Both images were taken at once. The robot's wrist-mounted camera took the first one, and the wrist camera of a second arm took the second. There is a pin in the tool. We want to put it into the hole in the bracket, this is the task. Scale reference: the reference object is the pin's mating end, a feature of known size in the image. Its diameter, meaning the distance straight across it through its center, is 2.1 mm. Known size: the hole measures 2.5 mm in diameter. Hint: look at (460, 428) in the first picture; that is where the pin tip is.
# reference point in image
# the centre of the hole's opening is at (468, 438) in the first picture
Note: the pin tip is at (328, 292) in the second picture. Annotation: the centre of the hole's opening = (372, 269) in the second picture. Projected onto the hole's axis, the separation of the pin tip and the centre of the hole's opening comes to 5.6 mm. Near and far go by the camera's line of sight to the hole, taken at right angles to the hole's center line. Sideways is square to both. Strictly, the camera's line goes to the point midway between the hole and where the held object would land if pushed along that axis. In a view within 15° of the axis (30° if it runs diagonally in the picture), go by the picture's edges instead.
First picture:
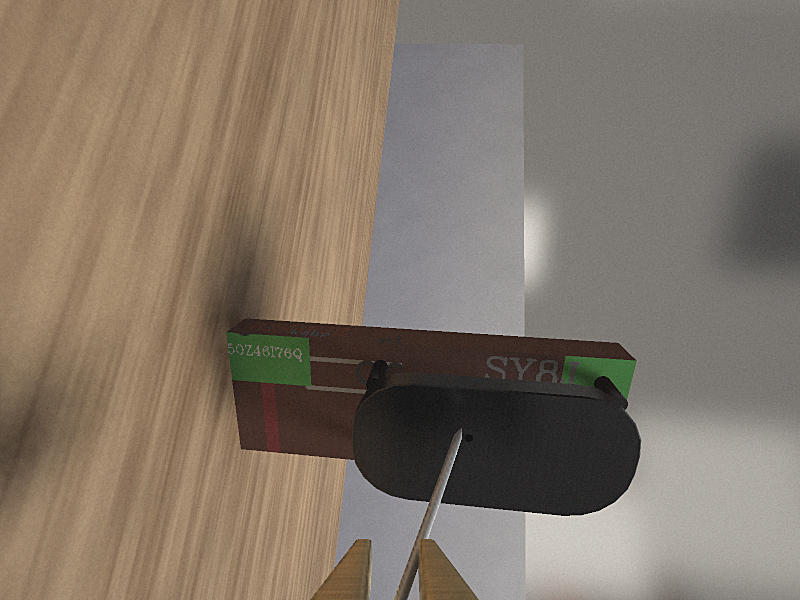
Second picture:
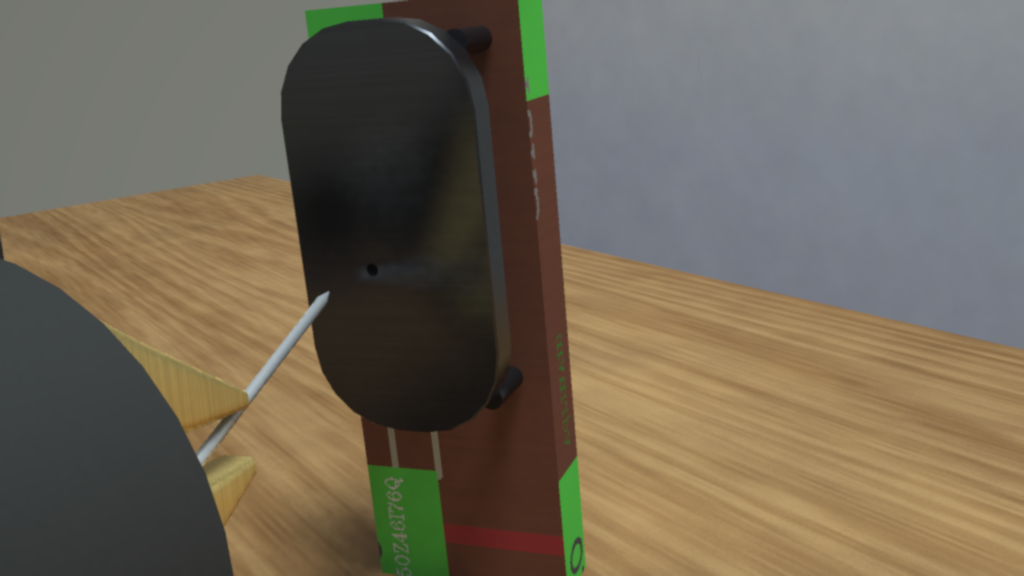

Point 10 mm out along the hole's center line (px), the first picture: (471, 462)
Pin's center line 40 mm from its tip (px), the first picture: (410, 572)
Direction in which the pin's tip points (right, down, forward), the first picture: [0.35, -0.37, 0.86]
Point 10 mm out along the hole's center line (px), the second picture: (346, 283)
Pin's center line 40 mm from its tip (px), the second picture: (229, 420)
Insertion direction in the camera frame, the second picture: [0.36, -0.28, 0.89]
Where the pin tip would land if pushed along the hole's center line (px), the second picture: (343, 284)
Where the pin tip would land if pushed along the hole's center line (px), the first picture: (460, 416)

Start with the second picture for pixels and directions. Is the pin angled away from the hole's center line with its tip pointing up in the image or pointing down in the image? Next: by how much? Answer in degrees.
Up, 15 degrees

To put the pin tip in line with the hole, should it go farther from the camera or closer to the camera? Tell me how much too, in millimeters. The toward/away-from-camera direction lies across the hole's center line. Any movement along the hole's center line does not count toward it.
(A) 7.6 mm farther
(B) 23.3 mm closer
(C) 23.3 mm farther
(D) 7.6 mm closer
D

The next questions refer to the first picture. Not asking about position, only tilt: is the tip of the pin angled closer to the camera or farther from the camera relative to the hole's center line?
Closer
